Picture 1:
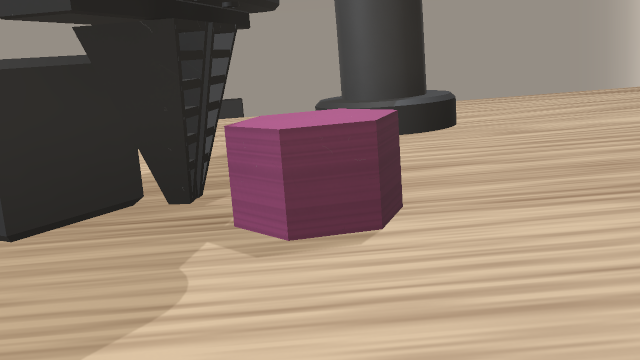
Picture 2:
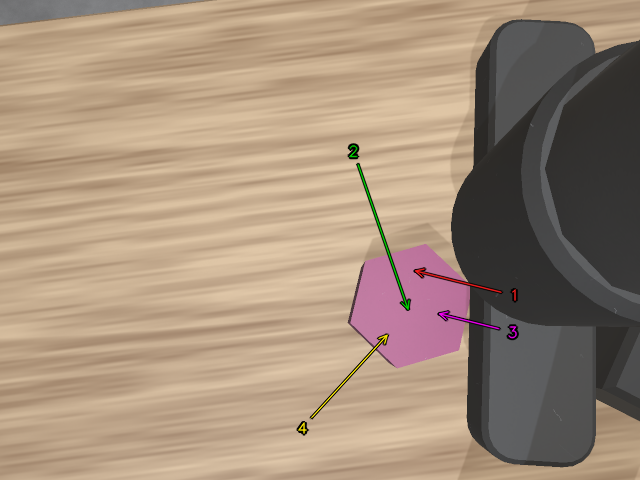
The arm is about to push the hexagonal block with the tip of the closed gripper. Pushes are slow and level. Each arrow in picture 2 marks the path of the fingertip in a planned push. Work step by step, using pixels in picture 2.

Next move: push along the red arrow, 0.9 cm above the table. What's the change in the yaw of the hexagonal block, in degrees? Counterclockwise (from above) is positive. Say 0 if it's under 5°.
Center of mass: (406, 306)
Path: (501, 292) to (415, 271)
Looking along the push, its line passes 1.7 cm right of the center of mass.
Pushing on the right turns it counterclockwise.
Answer: 21
